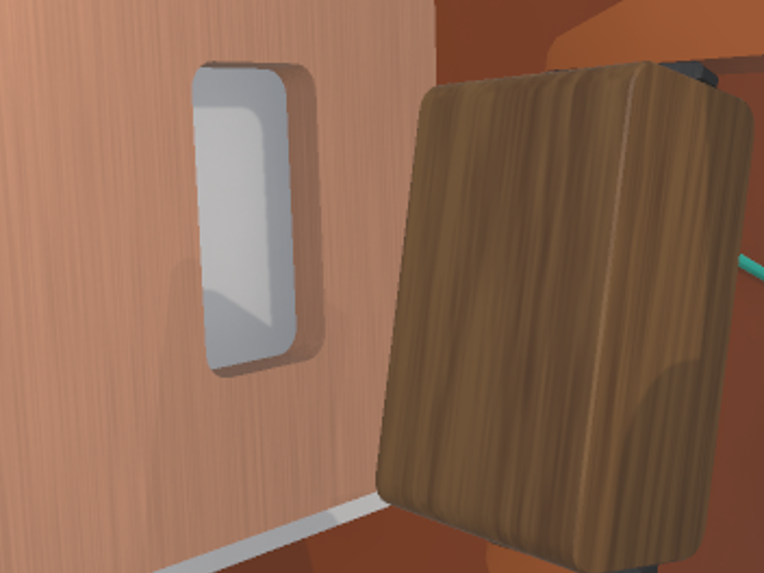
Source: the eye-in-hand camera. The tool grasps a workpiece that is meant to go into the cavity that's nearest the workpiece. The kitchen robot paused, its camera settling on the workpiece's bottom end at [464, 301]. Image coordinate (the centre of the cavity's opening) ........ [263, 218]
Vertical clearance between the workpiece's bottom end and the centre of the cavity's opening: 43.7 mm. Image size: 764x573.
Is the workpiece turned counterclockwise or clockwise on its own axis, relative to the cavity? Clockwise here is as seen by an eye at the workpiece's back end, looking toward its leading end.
clockwise
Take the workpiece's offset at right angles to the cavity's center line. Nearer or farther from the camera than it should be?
nearer
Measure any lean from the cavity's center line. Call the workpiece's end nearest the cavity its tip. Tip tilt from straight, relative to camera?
2° away from the camera.
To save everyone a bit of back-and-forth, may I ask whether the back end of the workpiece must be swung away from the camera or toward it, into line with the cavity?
Away
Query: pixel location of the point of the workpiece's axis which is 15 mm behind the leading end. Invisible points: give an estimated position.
[589, 315]
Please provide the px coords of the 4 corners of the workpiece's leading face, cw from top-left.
[421, 79], [548, 119], [503, 495], [370, 505]
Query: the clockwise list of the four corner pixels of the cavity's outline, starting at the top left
[190, 60], [315, 64], [326, 356], [207, 382]
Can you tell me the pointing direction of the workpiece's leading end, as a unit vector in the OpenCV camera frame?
[-0.57, -0.08, 0.82]
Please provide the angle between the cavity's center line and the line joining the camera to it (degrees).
42
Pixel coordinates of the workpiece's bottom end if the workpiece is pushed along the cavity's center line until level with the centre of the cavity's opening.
[219, 278]
